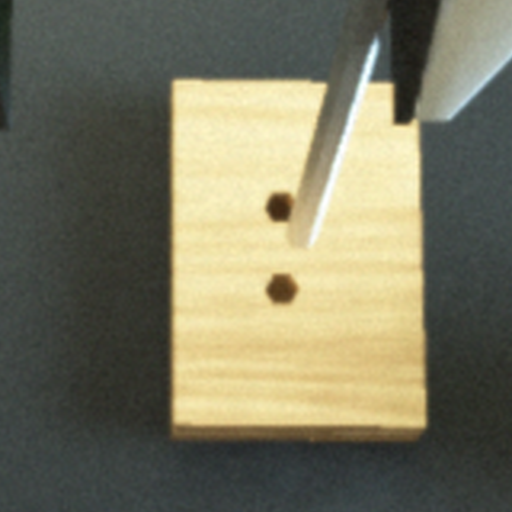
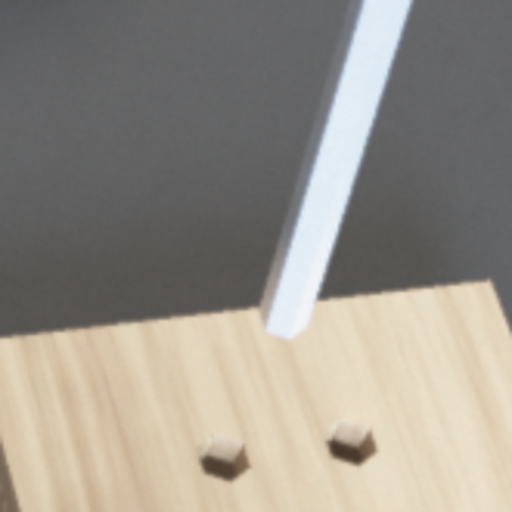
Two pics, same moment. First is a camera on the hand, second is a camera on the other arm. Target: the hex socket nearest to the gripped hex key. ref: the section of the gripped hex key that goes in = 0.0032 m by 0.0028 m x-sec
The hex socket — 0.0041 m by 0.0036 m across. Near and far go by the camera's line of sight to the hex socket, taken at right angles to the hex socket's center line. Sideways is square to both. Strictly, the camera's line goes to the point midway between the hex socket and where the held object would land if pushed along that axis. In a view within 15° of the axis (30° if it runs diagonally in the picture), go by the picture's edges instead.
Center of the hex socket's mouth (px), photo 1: [281, 288]
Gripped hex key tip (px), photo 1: [300, 236]
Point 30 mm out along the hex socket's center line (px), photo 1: [310, 196]
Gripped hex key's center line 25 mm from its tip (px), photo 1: [321, 166]
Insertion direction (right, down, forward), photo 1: [-0.04, 0.21, 0.98]
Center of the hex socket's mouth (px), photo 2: [223, 457]
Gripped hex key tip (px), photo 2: [282, 319]
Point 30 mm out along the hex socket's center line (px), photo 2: [328, 224]
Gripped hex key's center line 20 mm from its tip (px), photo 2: [337, 140]
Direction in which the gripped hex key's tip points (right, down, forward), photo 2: [0.03, 0.57, 0.82]
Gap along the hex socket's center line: 18.9 mm
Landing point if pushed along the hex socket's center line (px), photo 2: [219, 459]
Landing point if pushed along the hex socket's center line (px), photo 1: [282, 291]
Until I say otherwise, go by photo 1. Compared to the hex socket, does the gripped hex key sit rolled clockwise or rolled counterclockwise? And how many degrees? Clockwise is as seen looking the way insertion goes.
0°
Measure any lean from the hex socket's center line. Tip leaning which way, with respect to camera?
Away from the camera.
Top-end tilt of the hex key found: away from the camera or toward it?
The top end is tilted 4° toward the camera.
